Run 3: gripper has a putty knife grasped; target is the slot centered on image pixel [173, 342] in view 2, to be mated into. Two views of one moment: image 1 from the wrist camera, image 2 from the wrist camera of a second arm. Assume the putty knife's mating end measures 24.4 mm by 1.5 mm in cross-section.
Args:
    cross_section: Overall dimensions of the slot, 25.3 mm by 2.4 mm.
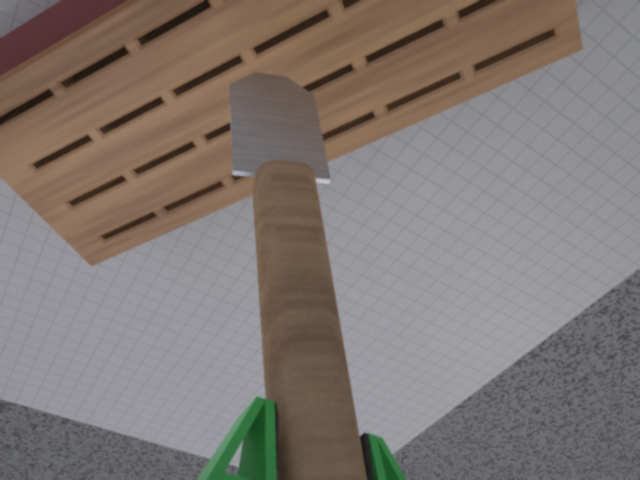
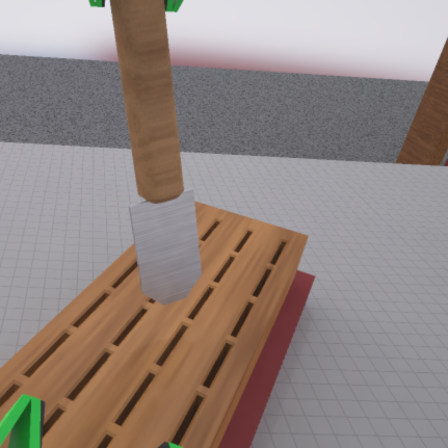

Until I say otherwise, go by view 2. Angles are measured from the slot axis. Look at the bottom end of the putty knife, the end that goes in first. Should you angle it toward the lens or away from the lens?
away

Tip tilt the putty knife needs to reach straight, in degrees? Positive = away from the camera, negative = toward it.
+6°

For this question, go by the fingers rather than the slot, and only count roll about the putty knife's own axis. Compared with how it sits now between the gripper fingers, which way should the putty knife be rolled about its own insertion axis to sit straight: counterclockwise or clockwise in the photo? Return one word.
clockwise

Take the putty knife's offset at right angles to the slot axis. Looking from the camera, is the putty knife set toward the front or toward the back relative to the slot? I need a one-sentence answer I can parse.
It is set toward the back.

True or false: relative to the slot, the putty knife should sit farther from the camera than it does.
False

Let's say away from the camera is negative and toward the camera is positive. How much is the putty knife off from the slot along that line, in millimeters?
-10.3 mm

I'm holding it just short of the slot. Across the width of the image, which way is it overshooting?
To the left.

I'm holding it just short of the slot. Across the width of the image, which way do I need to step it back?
To the right.

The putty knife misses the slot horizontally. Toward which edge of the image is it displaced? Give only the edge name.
left

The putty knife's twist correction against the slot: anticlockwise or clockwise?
The twist correction is anticlockwise.

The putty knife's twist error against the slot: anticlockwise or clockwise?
The twist error is clockwise.

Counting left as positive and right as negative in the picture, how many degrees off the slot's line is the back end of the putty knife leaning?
15°
